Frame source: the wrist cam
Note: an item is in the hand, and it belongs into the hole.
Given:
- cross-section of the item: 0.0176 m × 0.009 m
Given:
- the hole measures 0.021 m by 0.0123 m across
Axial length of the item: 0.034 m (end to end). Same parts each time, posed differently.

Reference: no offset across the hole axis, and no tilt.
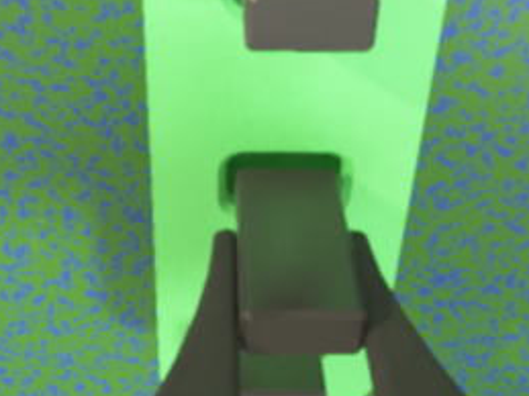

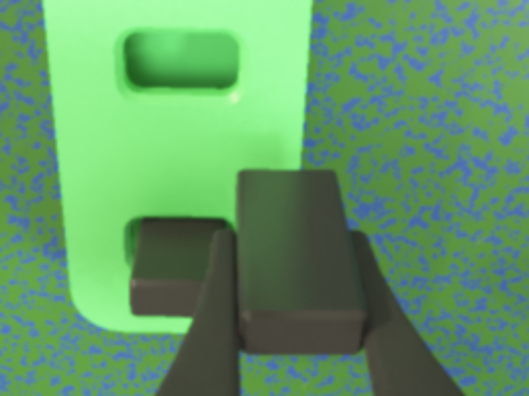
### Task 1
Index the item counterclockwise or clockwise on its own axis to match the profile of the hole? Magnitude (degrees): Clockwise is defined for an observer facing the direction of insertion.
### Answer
0°
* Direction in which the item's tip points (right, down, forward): [-0.02, -0.53, 0.85]

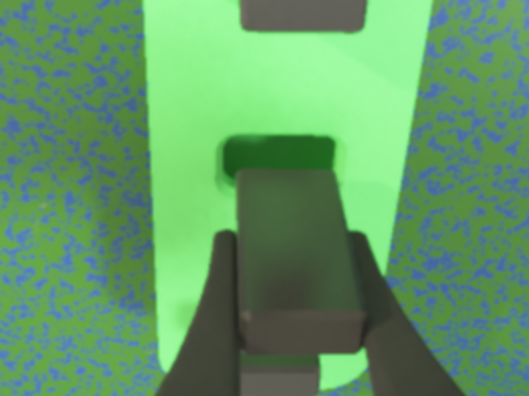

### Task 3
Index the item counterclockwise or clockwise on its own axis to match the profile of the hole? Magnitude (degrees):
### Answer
0°
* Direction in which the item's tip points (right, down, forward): [-0.02, -0.53, 0.85]

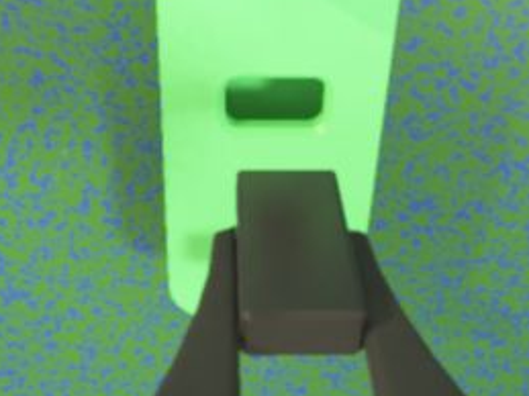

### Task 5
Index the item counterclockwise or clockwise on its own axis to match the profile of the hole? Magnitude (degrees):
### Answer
0°
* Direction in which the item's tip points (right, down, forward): [-0.02, -0.53, 0.85]
